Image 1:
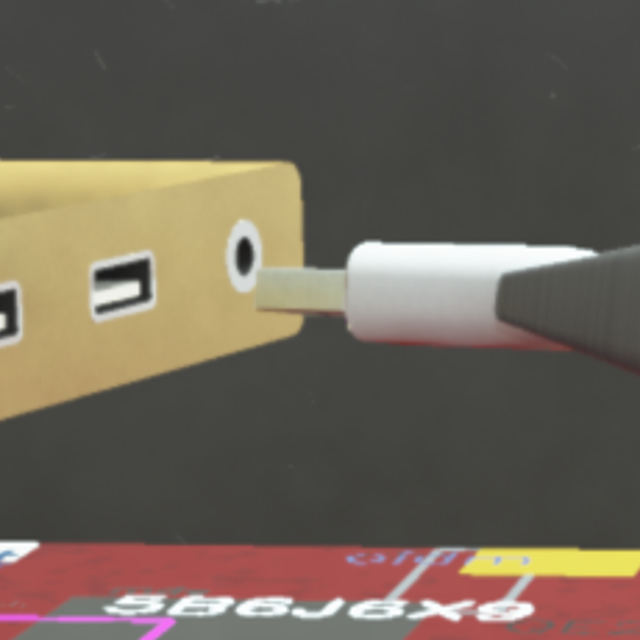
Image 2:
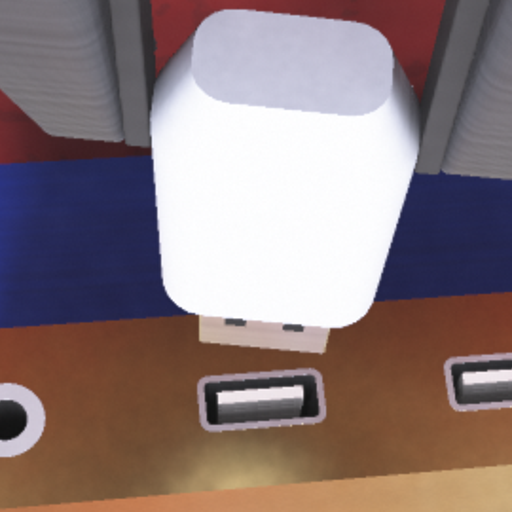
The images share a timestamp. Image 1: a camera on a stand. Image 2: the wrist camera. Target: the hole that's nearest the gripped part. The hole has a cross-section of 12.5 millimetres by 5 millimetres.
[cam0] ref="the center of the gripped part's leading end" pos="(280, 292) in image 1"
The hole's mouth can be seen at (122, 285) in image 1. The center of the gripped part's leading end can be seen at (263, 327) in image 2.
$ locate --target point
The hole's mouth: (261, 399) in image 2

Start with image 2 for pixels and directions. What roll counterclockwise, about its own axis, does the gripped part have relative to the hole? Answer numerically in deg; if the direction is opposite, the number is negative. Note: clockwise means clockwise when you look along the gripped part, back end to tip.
-10
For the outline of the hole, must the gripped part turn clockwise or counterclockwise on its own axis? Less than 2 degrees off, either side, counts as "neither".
Counterclockwise
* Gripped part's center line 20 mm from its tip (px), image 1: (449, 296)
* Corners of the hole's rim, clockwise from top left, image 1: (92, 269), (150, 256), (152, 301), (94, 315)
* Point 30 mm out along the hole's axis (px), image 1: (366, 292)
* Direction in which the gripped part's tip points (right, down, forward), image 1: [-0.87, -0.04, 0.49]
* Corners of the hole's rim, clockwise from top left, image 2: (203, 382), (315, 374), (320, 416), (207, 425)
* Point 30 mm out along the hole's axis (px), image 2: (276, 280)
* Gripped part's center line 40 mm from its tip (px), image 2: (291, 73)
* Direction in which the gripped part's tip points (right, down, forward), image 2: [-0.08, 0.29, 0.95]
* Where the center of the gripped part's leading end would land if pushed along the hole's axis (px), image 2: (255, 397)
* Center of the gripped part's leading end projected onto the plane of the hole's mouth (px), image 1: (125, 287)
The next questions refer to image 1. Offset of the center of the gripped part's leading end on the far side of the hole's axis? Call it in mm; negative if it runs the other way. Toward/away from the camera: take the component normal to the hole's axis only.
+1
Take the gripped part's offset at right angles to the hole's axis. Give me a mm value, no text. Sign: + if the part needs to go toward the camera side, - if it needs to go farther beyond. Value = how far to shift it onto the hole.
1
